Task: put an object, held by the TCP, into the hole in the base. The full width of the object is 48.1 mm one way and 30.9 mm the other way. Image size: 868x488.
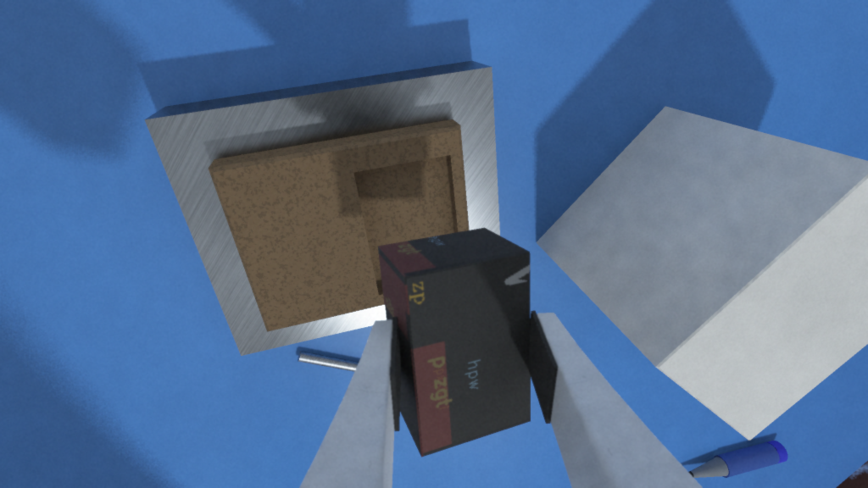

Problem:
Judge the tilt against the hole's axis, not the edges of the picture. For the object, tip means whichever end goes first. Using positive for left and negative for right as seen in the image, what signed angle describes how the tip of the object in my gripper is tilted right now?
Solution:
10.0°

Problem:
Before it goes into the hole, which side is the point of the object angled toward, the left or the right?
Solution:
It's angled toward the left.

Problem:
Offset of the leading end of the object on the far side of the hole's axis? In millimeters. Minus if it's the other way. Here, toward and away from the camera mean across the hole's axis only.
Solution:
2.3

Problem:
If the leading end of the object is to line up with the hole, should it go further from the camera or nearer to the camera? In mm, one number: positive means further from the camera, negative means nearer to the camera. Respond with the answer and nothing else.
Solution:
-2.3

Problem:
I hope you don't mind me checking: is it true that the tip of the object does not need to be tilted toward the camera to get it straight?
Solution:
No

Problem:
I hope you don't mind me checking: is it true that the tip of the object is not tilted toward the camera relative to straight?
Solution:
Yes

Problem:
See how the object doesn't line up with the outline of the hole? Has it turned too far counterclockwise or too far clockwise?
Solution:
clockwise

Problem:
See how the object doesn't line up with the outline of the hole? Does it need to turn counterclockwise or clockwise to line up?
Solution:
counterclockwise

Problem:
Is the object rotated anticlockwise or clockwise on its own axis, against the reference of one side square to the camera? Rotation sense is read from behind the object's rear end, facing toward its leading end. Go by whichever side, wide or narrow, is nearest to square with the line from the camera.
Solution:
Clockwise
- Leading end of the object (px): (438, 315)
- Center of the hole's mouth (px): (412, 228)
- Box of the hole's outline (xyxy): [353, 155, 462, 295]
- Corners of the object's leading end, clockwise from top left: (377, 245), (483, 227), (489, 373), (394, 400)
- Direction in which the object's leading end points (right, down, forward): [-0.35, -0.27, 0.90]
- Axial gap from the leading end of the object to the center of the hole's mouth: 53.0 mm
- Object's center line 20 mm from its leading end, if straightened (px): (457, 361)
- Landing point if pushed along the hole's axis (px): (406, 237)
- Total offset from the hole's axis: 4.2 mm
